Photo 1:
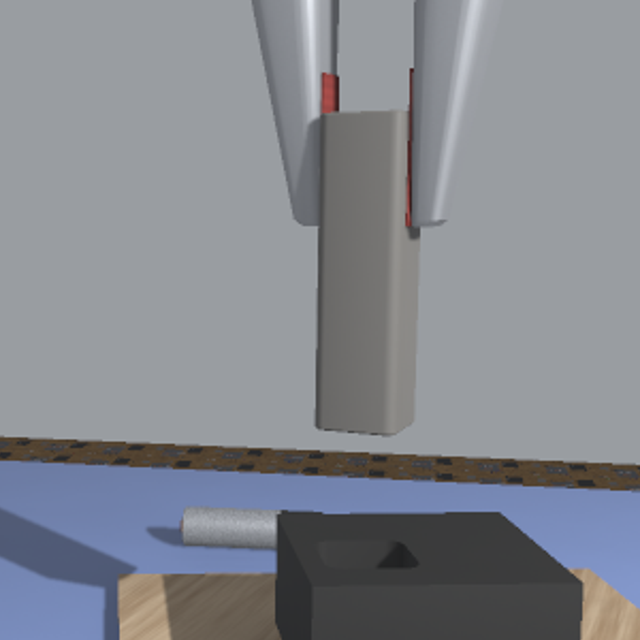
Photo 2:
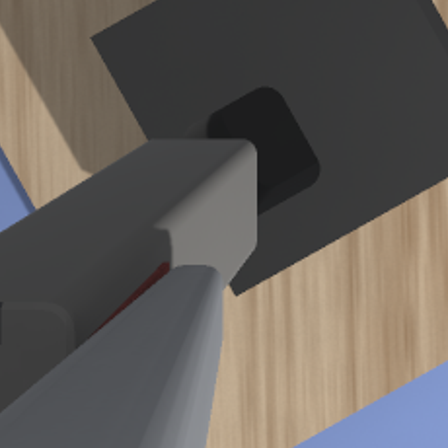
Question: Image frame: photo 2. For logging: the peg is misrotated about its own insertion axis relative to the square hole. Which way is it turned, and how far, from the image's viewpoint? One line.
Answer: clockwise 29 degrees
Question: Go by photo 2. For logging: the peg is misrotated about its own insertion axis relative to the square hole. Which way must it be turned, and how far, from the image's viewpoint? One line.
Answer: counterclockwise 29 degrees
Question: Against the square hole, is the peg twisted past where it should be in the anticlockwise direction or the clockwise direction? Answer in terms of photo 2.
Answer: clockwise
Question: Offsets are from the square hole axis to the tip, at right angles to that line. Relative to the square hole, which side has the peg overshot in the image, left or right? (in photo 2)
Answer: Left
